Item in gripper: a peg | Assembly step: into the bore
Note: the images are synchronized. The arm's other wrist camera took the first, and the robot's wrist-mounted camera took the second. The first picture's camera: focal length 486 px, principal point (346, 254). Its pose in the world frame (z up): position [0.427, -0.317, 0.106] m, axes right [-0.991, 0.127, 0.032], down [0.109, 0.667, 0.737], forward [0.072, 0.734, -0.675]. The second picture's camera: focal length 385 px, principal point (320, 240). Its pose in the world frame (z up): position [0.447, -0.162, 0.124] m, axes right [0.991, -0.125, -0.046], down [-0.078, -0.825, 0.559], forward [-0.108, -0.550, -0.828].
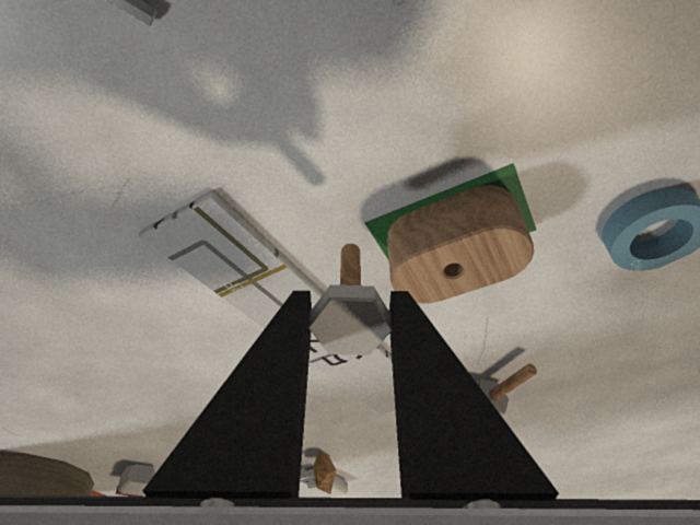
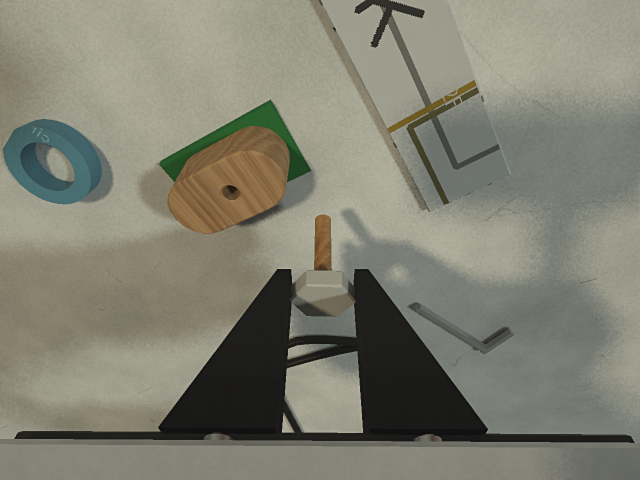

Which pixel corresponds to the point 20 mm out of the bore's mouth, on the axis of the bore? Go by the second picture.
(216, 233)
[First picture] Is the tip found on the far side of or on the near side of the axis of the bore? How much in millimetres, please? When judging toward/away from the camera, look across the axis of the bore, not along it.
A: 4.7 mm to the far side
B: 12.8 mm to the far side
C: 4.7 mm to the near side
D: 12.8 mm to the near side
D
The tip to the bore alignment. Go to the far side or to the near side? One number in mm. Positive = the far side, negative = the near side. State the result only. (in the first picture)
12.8
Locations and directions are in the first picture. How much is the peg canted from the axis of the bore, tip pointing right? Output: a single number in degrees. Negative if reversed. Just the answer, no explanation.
-2
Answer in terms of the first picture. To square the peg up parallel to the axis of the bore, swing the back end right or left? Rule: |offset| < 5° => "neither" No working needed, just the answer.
neither
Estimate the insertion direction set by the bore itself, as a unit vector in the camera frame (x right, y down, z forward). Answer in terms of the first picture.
[0.01, -0.68, 0.74]
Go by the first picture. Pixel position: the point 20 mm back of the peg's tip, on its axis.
(350, 297)
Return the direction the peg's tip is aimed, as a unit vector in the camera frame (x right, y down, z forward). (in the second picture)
[0.01, -0.76, 0.65]
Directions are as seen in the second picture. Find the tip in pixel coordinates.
(323, 219)
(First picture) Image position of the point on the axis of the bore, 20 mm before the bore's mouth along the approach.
(465, 328)
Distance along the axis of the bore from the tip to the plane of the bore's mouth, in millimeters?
1.5 mm
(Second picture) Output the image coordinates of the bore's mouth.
(230, 193)
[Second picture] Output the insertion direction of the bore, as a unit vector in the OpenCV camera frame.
[0.00, -0.63, 0.78]
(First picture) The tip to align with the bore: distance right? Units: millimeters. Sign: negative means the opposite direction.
26.8
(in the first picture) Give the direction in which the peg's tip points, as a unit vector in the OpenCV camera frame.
[0.01, -0.54, 0.84]
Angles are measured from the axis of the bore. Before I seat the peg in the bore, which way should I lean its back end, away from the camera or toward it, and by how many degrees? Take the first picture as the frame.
Away from the camera, by 10 degrees.
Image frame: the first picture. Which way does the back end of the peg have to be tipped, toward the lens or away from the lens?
Away from the lens
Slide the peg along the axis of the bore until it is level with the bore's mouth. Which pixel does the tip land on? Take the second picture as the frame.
(323, 216)
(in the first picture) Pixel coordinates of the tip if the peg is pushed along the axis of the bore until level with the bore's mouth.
(350, 247)
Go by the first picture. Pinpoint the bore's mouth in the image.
(453, 271)
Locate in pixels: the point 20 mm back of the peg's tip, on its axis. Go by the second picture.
(322, 270)
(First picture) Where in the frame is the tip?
(350, 251)
